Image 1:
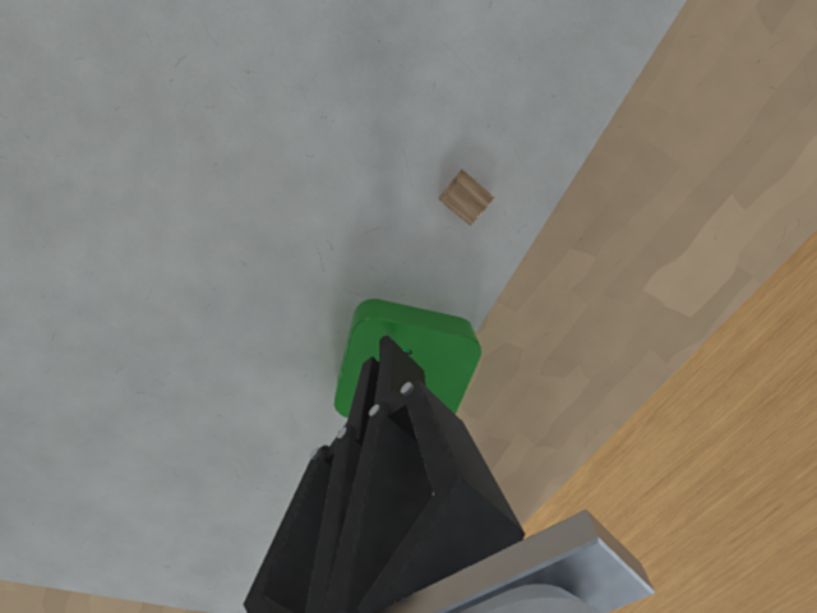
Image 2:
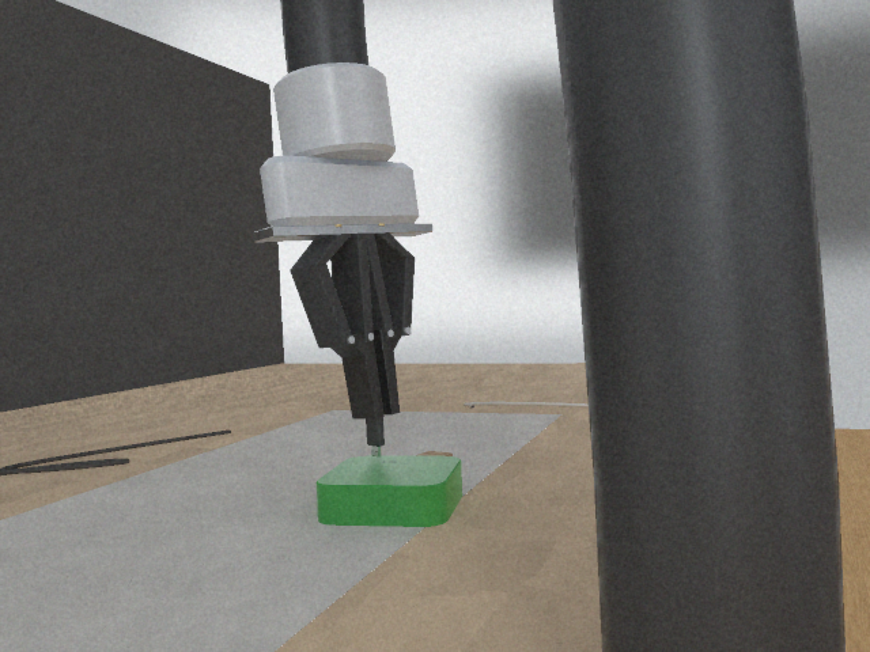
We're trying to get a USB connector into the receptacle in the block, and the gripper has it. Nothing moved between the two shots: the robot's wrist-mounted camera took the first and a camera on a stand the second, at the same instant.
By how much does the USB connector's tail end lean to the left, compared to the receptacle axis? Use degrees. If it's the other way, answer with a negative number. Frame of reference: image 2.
0
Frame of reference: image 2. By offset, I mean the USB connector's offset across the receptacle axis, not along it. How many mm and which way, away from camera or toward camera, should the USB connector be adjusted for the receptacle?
11 mm toward the camera.
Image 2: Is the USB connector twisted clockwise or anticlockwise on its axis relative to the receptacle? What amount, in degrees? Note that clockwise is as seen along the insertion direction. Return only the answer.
33° clockwise
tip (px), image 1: (389, 336)
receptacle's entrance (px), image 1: (404, 351)
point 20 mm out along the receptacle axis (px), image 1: (406, 373)
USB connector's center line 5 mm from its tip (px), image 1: (389, 342)
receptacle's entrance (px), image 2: (389, 461)
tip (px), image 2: (376, 456)
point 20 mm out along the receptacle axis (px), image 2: (388, 429)
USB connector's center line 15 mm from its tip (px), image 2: (375, 432)
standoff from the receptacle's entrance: 2 mm
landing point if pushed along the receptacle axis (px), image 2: (376, 458)
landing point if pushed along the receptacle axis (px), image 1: (389, 335)
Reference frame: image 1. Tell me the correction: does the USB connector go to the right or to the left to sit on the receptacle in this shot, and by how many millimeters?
To the right, 7 millimeters
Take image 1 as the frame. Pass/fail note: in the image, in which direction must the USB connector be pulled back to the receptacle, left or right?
Right
